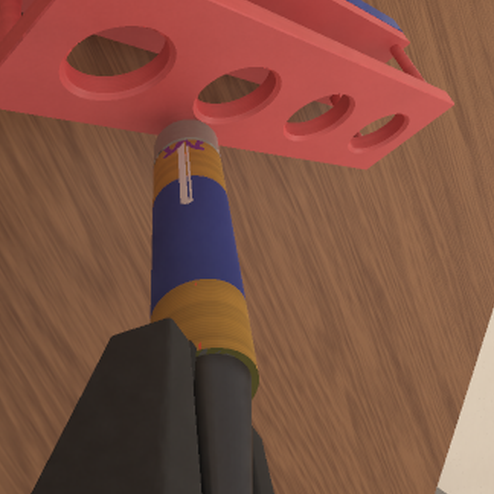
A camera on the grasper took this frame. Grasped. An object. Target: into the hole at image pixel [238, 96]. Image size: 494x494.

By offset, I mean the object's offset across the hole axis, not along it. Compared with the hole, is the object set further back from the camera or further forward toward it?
Further back
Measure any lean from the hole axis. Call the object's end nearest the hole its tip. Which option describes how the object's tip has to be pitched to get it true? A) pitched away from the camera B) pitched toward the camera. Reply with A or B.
B
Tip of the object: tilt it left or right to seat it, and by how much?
Left by 4°
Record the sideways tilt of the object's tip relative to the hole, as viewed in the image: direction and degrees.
Right, 4°
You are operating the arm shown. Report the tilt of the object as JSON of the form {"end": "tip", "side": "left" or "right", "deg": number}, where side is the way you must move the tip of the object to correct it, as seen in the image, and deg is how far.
{"end": "tip", "side": "left", "deg": 4}
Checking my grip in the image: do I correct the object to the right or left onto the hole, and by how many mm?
Right, 16.9 mm
